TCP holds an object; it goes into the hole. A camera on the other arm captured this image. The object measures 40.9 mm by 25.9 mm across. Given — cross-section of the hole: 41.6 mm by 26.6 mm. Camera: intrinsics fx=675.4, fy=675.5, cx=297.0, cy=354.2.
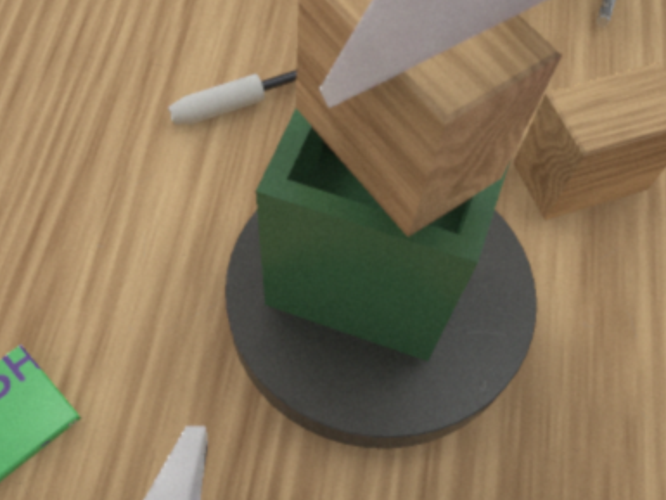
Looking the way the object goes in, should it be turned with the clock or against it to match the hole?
Against it

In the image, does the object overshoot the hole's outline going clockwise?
Yes.

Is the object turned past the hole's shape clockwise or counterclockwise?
clockwise

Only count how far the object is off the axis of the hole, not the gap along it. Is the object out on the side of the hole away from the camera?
No

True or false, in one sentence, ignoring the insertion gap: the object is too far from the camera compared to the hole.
False, it is not too far from the camera.

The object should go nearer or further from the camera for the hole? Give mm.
Further, 0.9 mm.
